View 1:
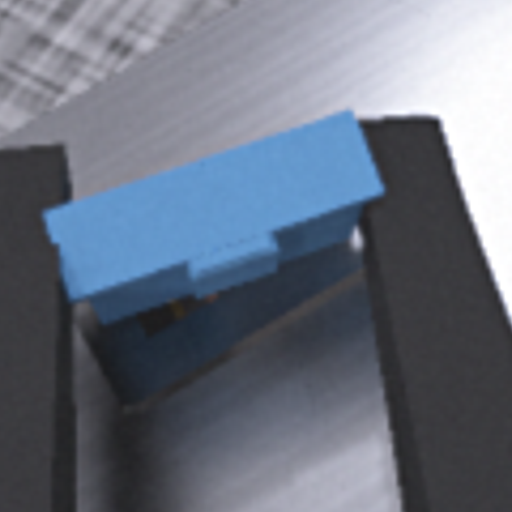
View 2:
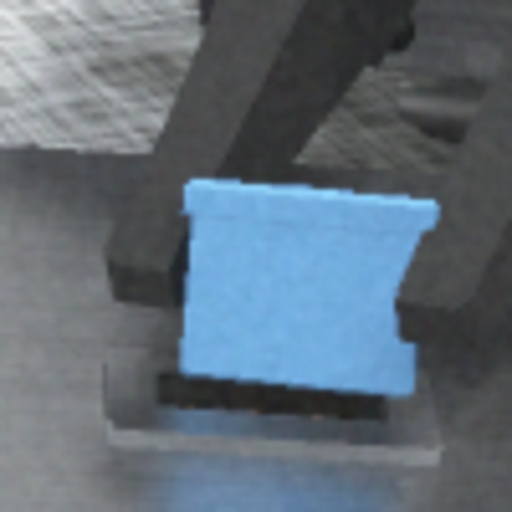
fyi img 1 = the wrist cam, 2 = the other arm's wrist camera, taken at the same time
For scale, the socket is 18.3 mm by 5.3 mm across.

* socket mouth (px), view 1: (244, 241)
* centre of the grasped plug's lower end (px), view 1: (217, 246)
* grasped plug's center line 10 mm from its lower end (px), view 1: (215, 218)
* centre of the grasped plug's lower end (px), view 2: (298, 381)
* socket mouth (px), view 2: (271, 397)
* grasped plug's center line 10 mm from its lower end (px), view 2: (308, 255)
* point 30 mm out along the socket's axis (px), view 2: (314, 49)
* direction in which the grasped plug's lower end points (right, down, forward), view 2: [-0.07, 0.99, 0.15]
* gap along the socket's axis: 1 mm
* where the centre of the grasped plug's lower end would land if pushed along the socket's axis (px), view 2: (296, 398)
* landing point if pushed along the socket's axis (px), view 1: (221, 256)

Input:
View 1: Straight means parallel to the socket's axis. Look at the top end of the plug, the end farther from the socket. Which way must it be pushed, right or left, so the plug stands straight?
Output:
Left

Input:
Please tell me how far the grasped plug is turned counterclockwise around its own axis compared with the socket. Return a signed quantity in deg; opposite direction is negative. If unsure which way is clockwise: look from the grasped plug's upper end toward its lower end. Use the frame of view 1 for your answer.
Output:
-12

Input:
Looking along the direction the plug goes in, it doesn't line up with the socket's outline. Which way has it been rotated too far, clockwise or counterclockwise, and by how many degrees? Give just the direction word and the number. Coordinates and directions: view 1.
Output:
clockwise 12

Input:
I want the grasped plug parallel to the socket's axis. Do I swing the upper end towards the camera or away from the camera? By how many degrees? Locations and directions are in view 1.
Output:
away, 20 degrees

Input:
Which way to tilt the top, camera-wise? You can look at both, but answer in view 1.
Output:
Away from the camera.

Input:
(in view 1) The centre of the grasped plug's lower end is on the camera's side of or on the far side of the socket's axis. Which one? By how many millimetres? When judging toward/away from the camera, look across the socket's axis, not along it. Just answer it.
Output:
0 mm

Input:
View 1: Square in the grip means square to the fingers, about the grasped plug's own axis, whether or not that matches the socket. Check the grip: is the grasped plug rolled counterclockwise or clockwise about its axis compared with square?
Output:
counterclockwise

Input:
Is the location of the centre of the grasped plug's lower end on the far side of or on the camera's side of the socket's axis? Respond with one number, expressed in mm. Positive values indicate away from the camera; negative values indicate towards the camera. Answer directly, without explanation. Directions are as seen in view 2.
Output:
0
